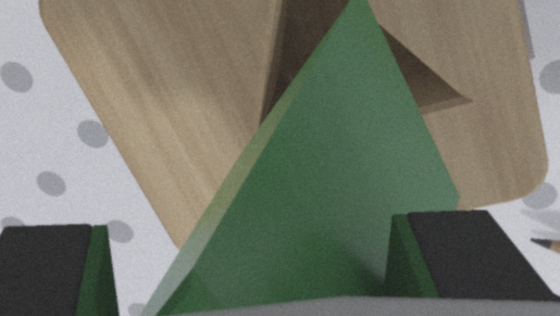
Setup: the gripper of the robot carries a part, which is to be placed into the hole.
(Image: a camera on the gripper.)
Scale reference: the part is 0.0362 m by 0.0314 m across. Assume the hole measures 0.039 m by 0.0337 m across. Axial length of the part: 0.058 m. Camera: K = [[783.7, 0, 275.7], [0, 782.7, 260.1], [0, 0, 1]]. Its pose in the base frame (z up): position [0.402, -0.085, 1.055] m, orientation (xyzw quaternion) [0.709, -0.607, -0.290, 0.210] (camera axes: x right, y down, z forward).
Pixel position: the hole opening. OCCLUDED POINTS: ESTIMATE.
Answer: [332, 72]

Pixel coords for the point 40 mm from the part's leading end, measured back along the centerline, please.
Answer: [264, 297]

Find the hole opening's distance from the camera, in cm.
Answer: 13.7 cm

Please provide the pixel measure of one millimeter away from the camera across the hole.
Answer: 5.4

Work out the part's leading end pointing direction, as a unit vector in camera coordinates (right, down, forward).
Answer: [0.33, -0.66, 0.67]

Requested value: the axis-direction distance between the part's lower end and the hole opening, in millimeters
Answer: 16.3 mm

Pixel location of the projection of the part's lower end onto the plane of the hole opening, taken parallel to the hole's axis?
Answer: [360, 65]

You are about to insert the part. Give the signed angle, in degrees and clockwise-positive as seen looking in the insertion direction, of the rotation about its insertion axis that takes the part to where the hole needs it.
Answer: -22°

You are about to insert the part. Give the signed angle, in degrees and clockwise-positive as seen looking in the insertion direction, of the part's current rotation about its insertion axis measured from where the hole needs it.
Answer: +22°

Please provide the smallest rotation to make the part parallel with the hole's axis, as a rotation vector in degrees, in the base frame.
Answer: [10, 4, 0]

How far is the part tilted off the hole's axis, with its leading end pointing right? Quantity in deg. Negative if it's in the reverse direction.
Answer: 10

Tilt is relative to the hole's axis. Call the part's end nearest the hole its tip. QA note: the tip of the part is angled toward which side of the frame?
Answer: Right

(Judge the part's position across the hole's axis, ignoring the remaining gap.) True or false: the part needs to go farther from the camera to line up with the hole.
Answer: True

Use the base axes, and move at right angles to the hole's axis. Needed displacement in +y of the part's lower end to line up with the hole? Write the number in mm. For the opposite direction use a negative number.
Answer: 4.5

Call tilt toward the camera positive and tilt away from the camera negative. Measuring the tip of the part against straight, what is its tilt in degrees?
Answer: +4°

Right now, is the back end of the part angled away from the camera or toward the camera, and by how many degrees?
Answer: Away from the camera, 4 degrees

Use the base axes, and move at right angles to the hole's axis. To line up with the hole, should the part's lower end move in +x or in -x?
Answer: -x

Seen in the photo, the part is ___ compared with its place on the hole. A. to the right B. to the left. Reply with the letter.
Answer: A

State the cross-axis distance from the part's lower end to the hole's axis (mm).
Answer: 5.0 mm
